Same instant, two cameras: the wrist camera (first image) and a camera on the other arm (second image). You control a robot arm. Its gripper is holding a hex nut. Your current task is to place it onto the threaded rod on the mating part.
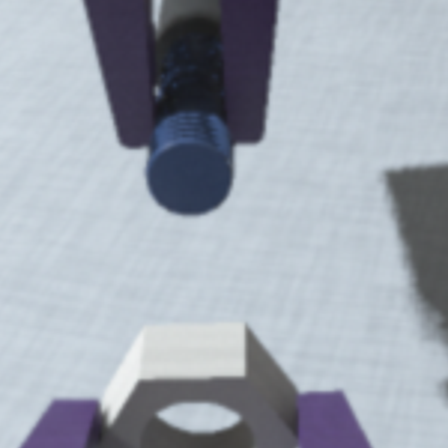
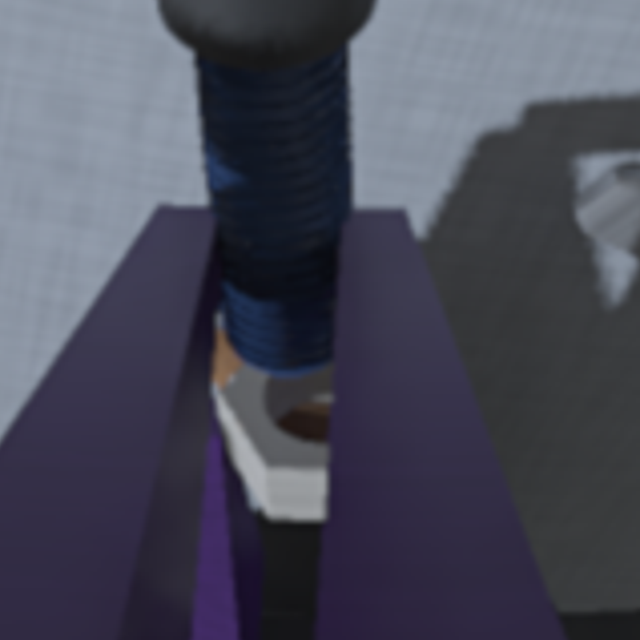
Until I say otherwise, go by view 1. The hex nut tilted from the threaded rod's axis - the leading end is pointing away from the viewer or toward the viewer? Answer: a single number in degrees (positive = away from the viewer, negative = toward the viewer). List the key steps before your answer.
If it were straight, the hex nut would be seen about 38° from end-on
It's seen about 38° from end-on
Its back end leans 38 - 38 = 0°
So: 0
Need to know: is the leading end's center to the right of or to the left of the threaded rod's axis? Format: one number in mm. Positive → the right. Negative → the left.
+3.1
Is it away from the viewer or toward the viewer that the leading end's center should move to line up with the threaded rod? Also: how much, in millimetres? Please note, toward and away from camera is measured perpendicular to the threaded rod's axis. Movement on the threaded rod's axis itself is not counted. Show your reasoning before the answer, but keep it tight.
View 1: leading end at x=200, y=390, threaded rod at x=189, y=179
View 2: leading end at x=321, y=395, threaded rod at x=289, y=325
Let g be the gap along the axis, d the offset away from view 1's camera, and s the offset to the right in view 1
s ≈ 3.1 mm
In view 1 it looks 24.2 mm out along the axis: 0.47 g + 0.88 d - 0.02 s = 24.2
In view 2 it looks 7.8 mm out along the axis: 0.6 g - 0.8 d - 0.02 s = 7.8
Solving: g = 29.1 mm, d = 12.0 mm
So: toward, 12.0 mm
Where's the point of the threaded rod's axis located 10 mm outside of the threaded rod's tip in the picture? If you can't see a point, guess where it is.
x=186, y=217
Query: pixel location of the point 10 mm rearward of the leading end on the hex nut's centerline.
x=198, y=446
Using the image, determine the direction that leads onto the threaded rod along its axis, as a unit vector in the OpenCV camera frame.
[0.00, -0.32, 0.95]
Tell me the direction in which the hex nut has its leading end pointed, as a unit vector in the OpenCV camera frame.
[0.00, -0.32, 0.95]
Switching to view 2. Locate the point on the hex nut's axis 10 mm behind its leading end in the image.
x=324, y=444
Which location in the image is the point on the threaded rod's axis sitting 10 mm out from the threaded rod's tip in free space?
x=294, y=388
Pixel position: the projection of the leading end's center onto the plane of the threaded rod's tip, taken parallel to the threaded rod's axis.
x=312, y=221
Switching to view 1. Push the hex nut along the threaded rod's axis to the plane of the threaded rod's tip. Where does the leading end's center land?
x=207, y=259
